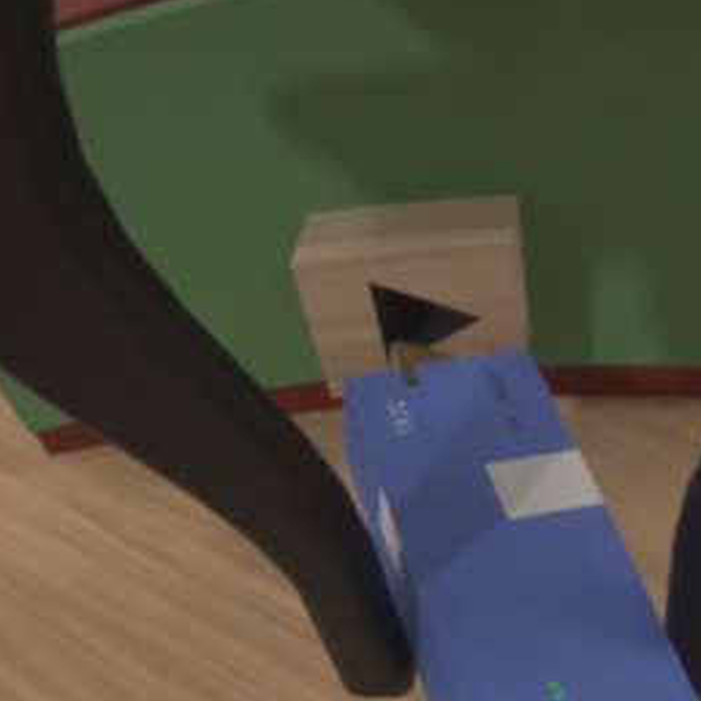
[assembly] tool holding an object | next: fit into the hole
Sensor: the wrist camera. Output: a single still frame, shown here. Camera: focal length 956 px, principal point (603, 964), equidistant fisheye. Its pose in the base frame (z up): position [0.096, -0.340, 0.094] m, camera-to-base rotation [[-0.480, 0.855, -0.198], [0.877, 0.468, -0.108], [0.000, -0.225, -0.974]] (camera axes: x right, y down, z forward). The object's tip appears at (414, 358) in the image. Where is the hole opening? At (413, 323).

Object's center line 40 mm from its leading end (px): (540, 664)
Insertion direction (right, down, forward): [0.00, -0.97, 0.23]
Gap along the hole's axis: 9 mm
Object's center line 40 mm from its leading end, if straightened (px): (366, 681)
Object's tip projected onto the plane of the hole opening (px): (424, 307)

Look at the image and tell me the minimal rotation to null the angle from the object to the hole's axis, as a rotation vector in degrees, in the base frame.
[2, -3, -21]

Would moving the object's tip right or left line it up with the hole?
Left

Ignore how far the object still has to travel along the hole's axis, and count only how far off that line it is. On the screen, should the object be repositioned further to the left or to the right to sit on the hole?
It should be repositioned further to the left.

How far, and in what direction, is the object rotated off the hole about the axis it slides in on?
11 degrees clockwise

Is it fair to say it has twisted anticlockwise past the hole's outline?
No

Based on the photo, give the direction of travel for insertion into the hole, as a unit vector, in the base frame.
[-0.88, -0.48, 0.00]

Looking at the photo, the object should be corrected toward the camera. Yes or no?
No
